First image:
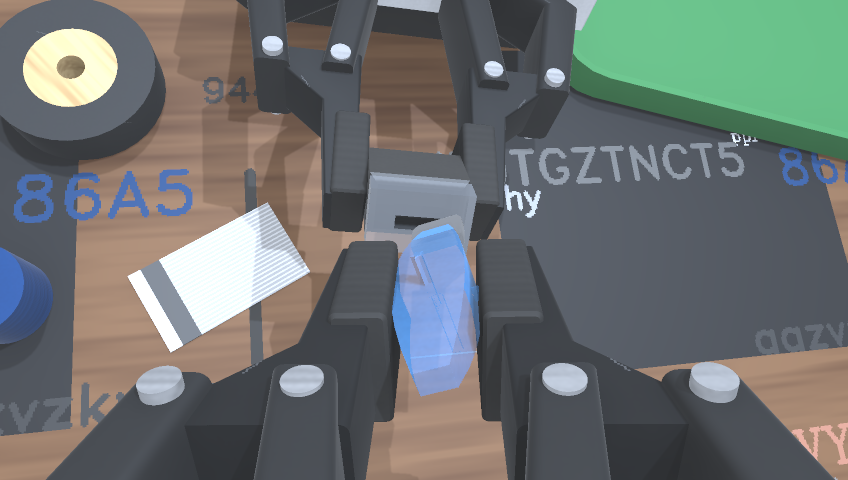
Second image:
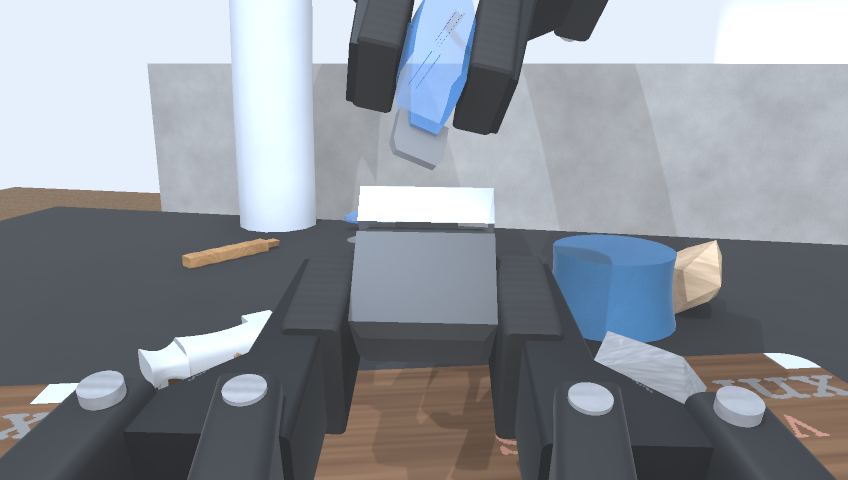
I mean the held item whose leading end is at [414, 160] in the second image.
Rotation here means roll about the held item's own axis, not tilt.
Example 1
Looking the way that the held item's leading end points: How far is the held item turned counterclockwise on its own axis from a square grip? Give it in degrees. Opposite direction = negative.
17
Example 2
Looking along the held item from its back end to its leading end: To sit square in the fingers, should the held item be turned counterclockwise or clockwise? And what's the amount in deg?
clockwise, 17°
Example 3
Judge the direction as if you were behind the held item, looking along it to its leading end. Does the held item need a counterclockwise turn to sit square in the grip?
no
